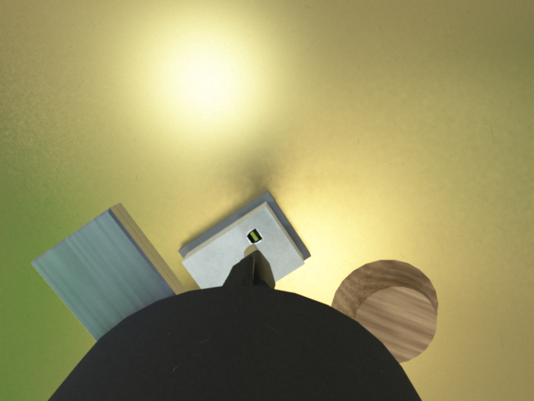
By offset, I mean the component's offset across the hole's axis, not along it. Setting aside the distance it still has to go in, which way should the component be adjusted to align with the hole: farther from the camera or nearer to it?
Farther
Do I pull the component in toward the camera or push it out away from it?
Push it out away from the camera, 2 mm.
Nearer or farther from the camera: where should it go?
farther
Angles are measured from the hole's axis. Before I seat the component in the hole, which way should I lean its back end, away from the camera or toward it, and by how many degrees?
Toward the camera, by 9 degrees.
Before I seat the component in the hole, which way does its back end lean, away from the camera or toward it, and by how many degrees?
Away from the camera, by 9 degrees.
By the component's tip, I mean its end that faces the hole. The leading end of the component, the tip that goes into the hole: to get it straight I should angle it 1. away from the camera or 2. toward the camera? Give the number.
1
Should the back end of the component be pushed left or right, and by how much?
Left, 9°
